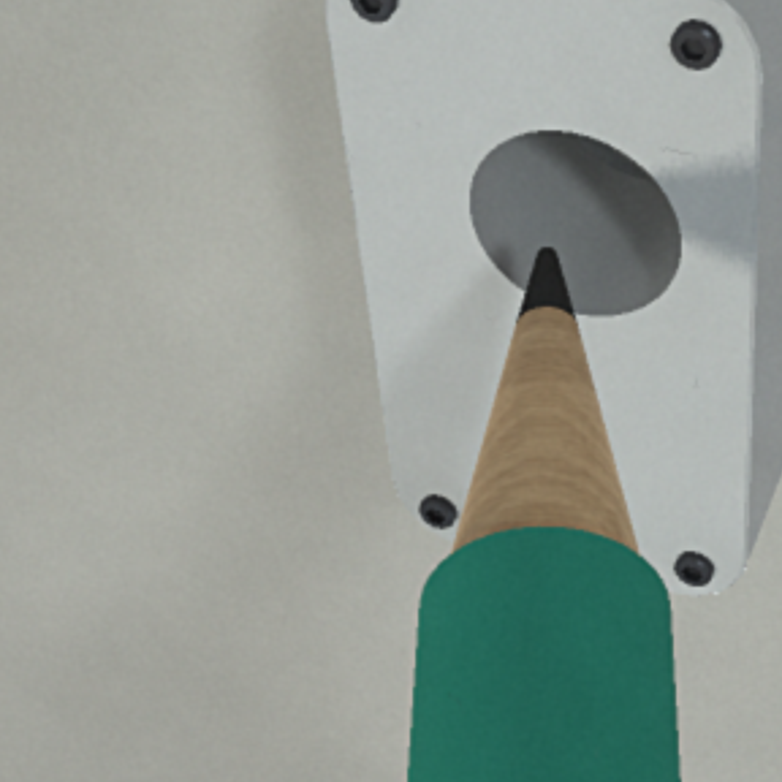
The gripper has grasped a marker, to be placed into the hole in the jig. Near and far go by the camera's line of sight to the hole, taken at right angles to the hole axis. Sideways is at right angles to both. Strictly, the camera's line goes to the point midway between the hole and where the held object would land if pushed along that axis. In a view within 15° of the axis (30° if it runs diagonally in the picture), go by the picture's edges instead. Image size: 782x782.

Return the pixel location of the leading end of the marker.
[547, 255]
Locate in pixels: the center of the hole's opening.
[573, 226]
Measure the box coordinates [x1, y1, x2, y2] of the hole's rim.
[469, 130, 680, 316]
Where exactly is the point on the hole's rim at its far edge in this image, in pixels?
[533, 297]
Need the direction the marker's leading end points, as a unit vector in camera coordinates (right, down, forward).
[0.00, -0.70, 0.72]
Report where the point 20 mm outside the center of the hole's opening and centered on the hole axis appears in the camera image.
[496, 362]
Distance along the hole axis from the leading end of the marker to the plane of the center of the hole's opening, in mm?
9.5 mm
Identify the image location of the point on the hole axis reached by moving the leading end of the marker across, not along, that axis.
[538, 288]
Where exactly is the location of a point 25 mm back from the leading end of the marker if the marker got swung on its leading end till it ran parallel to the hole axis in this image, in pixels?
[438, 441]
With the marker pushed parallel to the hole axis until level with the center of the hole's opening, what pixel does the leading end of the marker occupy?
[582, 193]
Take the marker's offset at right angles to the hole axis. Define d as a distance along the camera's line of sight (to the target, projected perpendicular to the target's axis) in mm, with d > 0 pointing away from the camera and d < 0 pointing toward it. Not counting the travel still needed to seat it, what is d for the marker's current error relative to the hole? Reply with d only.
-3.9
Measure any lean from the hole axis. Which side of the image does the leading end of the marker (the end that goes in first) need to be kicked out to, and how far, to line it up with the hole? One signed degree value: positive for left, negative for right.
-18°
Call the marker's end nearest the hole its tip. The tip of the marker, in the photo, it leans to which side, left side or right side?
left
